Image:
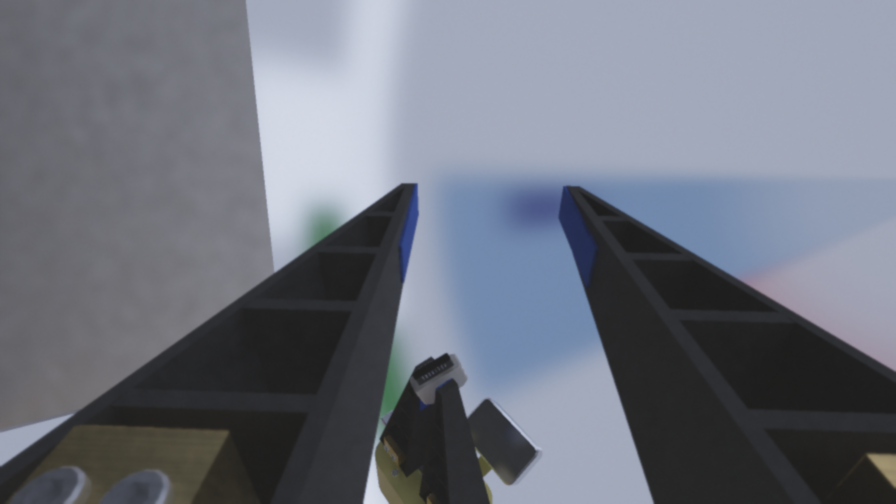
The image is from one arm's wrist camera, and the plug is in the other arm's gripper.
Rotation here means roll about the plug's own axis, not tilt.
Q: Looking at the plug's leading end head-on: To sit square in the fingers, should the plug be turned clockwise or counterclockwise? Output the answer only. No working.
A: counterclockwise

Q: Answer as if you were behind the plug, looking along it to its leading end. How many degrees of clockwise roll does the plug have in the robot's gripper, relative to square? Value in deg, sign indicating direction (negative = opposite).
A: -14

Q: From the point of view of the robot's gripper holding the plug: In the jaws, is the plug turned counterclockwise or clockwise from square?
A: counterclockwise
